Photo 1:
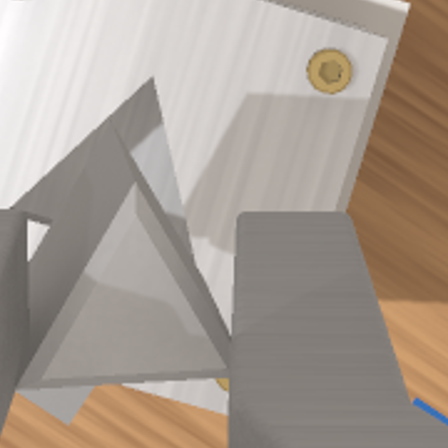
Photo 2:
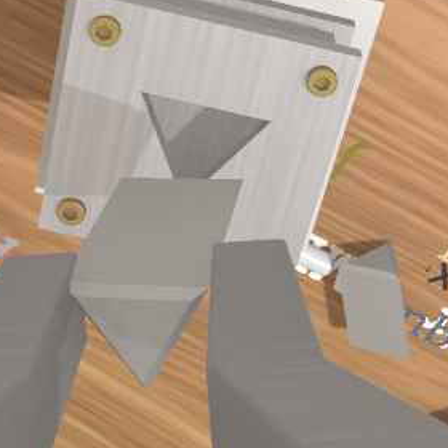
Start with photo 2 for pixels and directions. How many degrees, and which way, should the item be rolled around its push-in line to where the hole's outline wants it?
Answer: 17.0° clockwise.
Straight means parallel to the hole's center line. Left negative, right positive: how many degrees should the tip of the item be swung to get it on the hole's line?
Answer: -6.9°
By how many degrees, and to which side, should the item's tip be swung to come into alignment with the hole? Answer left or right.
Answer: 6.9 degrees, left
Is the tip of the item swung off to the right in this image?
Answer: Yes.
